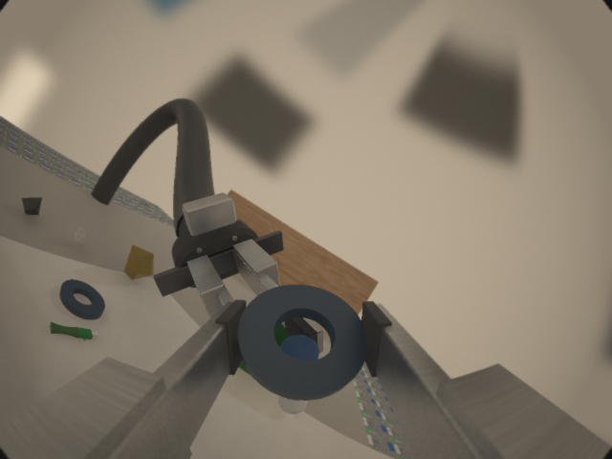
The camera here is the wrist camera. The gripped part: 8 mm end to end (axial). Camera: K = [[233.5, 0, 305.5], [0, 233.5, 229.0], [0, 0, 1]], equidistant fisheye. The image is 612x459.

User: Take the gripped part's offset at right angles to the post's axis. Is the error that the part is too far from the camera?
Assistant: No
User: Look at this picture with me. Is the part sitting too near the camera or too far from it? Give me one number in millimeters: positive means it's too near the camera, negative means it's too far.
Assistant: +1.8 mm
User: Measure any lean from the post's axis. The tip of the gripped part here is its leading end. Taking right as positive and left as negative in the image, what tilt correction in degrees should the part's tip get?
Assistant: 6°
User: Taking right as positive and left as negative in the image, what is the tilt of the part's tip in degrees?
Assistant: -6°
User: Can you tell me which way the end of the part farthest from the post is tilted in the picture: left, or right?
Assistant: Right
